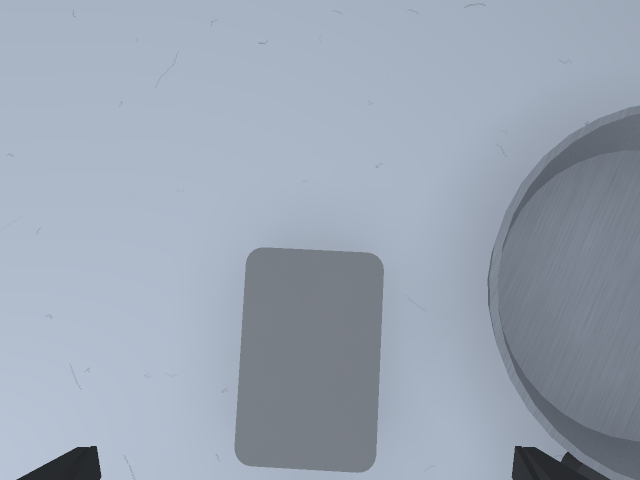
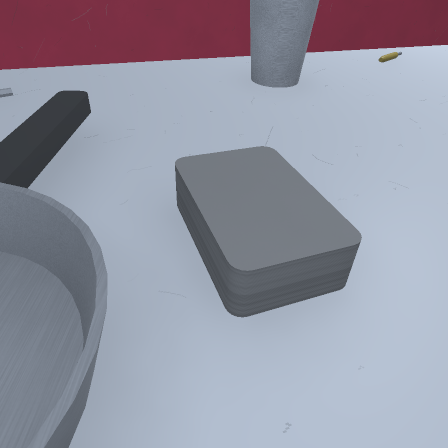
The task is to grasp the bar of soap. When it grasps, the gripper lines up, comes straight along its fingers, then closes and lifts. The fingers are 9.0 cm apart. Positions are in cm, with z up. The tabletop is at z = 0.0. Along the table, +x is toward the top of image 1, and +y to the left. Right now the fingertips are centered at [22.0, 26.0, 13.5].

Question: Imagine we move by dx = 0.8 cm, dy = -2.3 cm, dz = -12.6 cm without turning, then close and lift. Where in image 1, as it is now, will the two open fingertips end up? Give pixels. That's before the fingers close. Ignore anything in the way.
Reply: [270, 345] and [463, 344]

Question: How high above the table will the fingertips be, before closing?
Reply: 0.9 cm

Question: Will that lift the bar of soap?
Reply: No.
